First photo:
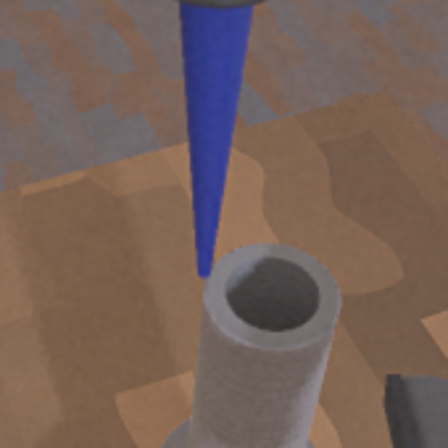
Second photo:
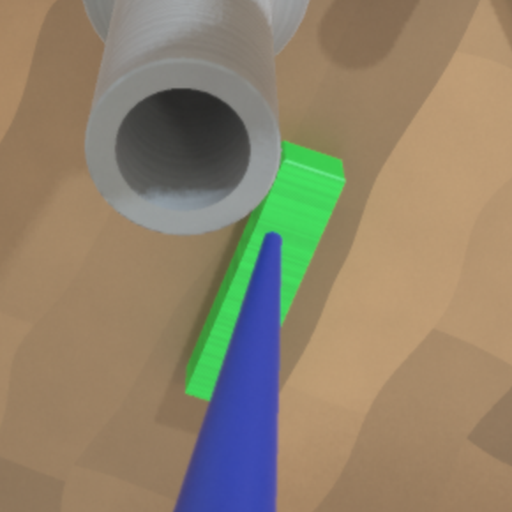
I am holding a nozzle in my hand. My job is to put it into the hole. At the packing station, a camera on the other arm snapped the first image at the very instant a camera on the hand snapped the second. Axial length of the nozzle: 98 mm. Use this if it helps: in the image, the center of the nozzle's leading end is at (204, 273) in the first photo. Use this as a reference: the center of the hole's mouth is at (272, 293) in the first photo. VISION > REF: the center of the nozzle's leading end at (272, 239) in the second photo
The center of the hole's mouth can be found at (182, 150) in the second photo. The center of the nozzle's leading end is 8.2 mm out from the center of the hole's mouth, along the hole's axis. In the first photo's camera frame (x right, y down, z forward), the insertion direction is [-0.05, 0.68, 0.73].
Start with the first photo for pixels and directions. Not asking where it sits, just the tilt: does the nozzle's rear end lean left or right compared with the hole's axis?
left
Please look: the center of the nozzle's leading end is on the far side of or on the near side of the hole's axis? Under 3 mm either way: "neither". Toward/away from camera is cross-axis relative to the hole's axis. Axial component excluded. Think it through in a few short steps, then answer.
The first photo: tip at (204, 273), hole at (272, 293)
The second photo: tip at (272, 239), hole at (182, 150)
Let g be the gap along the axis, d the offset away from the first photo's camera, and s the offset to the right in the first photo
s ≈ -10.8 mm
In the first photo it looks 1.1 mm out along the axis: 0.63 g + 0.77 d + 0.04 s = 1.1
In the second photo it looks 10.3 mm across the axis (right is positive): -0.8 d - 0.6 s = 10.3
Solving: g = 8.3 mm, d = -4.8 mm
Answer: near side
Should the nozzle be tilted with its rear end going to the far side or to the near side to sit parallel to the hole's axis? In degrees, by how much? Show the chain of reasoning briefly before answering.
Tip at (204, 273)
30 mm back along its center line: (212, 101)
If it were straight, that would be at (218, 127)
The difference has a component of 27.8 px to the far side
At about 5.09 px/mm, that's 27.8 / 5.09 = 5.5 mm
Its rear end leans asin(5.5 / 30) = 11° that way, so its tip points to the near side
Answer: 11 degrees to the near side
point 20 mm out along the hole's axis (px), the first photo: (287, 207)
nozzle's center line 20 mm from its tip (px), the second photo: (251, 365)
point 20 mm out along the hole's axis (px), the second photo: (176, 238)
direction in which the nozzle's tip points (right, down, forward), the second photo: [0.14, -0.49, 0.86]
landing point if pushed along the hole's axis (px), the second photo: (270, 203)
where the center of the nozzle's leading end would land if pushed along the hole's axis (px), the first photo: (200, 307)
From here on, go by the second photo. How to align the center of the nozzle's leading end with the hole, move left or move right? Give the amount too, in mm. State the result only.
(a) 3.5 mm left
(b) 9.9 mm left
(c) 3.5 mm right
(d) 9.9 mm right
b
